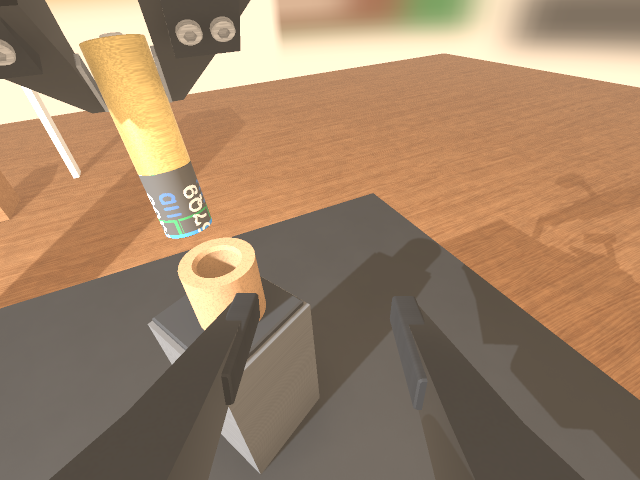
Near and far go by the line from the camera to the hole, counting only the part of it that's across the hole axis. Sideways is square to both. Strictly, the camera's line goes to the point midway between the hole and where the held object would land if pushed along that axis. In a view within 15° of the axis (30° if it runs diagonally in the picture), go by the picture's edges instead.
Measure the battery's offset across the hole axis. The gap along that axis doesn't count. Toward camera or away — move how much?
2 mm away from the camera.
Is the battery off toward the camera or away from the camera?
toward the camera
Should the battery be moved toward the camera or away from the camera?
away from the camera
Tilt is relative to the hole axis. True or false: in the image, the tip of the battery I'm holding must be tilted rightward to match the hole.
False
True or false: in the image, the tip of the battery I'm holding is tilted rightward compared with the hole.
True
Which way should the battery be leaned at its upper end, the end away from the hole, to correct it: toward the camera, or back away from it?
Toward the camera
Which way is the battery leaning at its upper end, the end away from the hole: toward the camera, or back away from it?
Back away from it
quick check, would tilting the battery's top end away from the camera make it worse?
yes
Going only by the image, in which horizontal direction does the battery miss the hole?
Leftward
